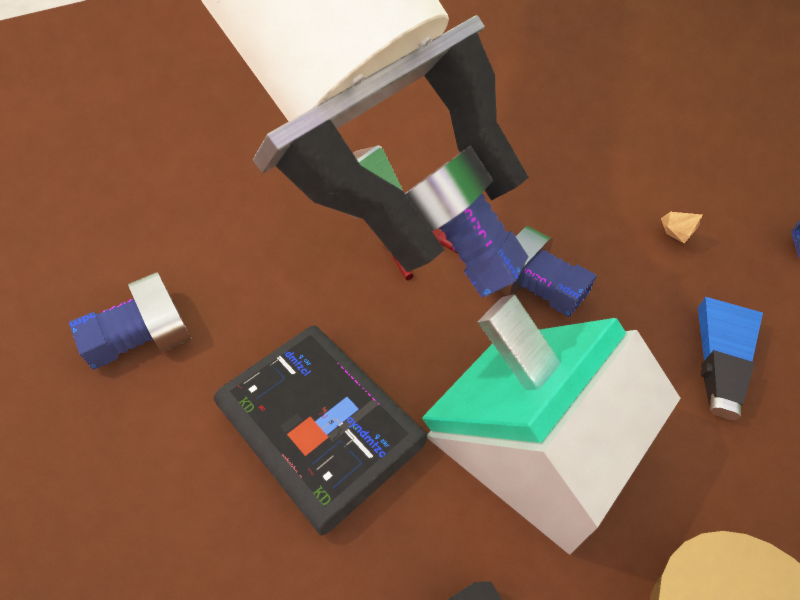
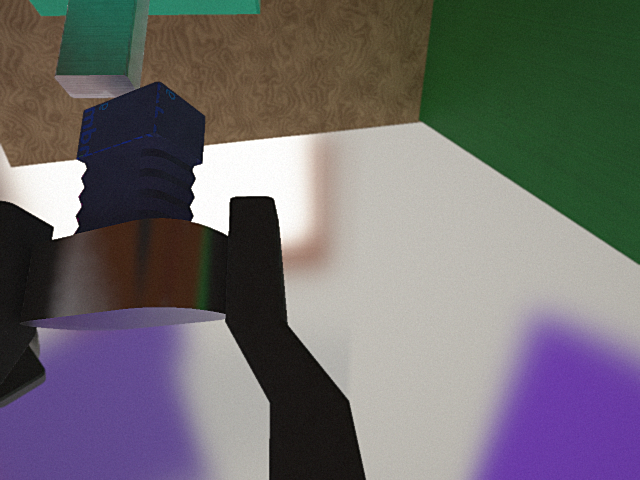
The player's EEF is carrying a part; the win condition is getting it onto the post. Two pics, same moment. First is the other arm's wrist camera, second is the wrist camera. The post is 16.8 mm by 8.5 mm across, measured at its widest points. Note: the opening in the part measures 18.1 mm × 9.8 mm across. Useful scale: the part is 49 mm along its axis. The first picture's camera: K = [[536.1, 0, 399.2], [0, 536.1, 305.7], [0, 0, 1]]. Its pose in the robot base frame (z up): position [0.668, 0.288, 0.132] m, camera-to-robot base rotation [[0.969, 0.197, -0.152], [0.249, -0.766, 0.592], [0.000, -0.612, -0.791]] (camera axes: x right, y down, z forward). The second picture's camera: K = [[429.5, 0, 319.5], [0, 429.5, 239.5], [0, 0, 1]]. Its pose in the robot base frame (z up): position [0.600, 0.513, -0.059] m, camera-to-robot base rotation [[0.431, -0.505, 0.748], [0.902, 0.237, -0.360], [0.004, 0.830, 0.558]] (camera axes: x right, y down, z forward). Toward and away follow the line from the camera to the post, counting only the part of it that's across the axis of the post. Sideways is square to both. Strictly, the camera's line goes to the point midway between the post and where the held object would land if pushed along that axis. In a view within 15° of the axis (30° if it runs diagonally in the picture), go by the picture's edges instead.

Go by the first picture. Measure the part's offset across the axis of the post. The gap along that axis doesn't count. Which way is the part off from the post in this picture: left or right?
right

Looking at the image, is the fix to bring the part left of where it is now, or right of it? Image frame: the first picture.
The fix is to bring it left.

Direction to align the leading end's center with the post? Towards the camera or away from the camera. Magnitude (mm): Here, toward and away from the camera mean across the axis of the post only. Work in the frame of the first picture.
5.8 mm towards

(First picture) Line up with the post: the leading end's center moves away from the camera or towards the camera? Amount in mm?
5.8 mm towards

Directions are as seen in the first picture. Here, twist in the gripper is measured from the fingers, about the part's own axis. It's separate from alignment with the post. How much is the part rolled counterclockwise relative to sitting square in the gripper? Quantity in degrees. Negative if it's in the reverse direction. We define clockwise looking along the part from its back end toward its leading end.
26

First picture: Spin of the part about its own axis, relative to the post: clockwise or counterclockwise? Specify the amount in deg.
26 degrees counterclockwise
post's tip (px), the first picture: (496, 308)
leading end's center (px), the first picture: (506, 276)
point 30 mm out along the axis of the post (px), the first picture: (452, 244)
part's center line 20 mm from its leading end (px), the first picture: (477, 235)
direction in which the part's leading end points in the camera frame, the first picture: [0.58, 0.80, 0.18]
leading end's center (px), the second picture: (145, 113)
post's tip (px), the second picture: (98, 86)
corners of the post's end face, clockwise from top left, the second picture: (52, 75), (126, 74), (140, 97), (72, 98)
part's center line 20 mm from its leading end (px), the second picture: (137, 190)
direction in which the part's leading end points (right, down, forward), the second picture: [-0.03, -0.96, 0.29]
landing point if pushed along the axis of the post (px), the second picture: (148, 89)
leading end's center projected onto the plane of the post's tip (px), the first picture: (515, 290)
